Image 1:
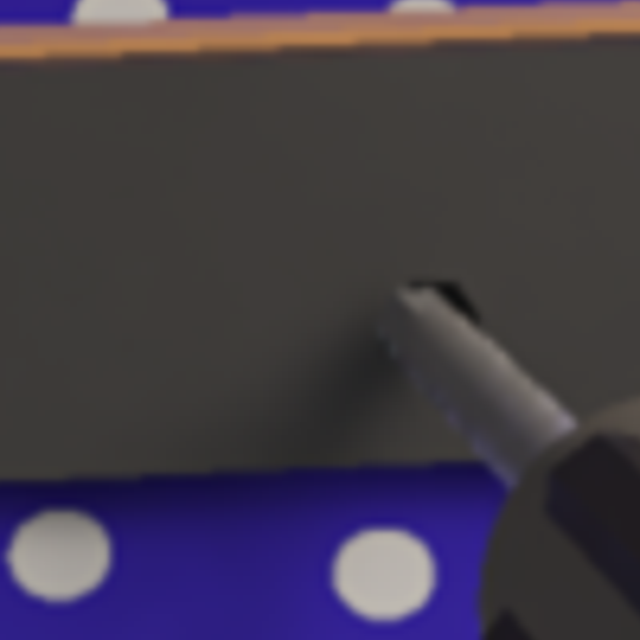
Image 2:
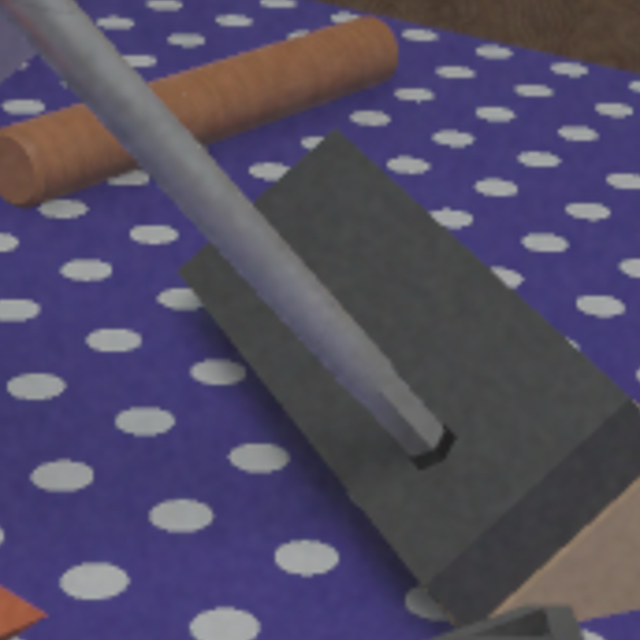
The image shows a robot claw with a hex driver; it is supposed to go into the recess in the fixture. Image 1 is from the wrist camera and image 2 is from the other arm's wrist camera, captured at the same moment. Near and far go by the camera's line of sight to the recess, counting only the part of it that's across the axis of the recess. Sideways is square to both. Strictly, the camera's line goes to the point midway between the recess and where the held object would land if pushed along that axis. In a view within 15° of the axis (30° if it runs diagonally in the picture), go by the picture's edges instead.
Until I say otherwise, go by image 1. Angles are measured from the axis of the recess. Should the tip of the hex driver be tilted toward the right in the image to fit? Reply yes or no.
yes

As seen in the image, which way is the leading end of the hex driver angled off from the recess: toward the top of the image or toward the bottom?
bottom

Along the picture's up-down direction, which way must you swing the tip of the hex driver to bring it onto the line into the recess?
Upward

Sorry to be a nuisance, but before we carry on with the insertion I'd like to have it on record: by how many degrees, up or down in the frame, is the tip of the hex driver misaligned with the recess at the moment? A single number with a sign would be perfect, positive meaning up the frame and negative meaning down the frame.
-2°

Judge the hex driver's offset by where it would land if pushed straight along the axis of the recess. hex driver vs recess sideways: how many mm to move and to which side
1 mm, right

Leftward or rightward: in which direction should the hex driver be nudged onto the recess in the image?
Rightward

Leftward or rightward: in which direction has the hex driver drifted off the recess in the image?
Leftward
